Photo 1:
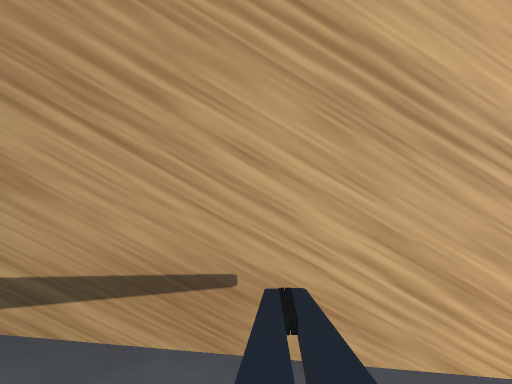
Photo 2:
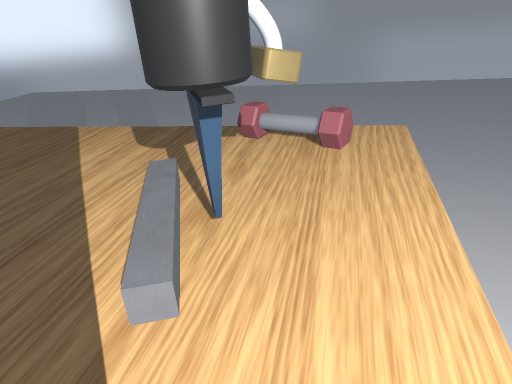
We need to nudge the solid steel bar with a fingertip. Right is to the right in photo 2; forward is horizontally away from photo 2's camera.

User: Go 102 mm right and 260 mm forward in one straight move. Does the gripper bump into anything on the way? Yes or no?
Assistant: Yes
